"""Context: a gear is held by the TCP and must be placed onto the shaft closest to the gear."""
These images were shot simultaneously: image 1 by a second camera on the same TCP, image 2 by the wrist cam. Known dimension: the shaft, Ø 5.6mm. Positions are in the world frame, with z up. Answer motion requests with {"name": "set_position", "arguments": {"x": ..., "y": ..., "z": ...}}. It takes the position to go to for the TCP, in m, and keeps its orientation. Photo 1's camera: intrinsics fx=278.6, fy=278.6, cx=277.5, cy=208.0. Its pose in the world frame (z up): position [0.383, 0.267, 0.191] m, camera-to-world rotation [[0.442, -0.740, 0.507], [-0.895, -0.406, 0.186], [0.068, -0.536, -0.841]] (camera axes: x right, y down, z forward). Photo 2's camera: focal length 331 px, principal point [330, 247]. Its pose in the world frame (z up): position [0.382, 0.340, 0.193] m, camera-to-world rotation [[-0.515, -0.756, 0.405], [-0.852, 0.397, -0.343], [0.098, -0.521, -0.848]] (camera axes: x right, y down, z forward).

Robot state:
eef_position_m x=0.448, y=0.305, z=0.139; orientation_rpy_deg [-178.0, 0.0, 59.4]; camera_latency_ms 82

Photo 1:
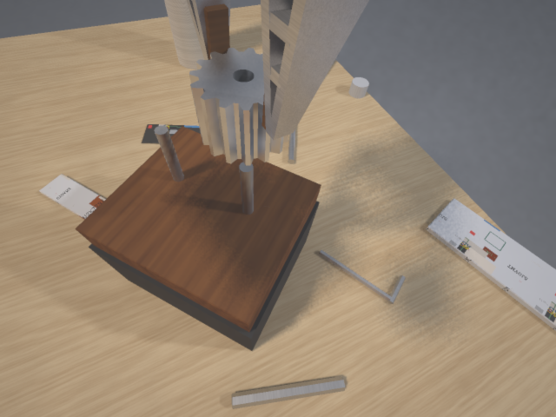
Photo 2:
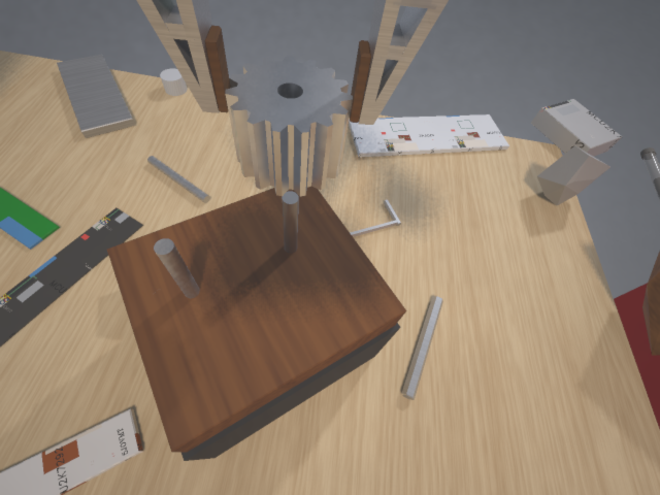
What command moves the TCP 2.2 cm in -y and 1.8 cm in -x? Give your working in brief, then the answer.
Now at x=0.448, y=0.305, z=0.139
Move by x=-0.018, y=-0.022, z=0.000
x: 0.448 - 0.018 = 0.430
y: 0.305 - 0.022 = 0.283
z: 0.139 + 0.000 = 0.139
Answer: {"name": "set_position", "arguments": {"x": 0.430, "y": 0.283, "z": 0.139}}

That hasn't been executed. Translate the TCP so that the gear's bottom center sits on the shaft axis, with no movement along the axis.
{"name": "set_position", "arguments": {"x": 0.448, "y": 0.305, "z": 0.139}}
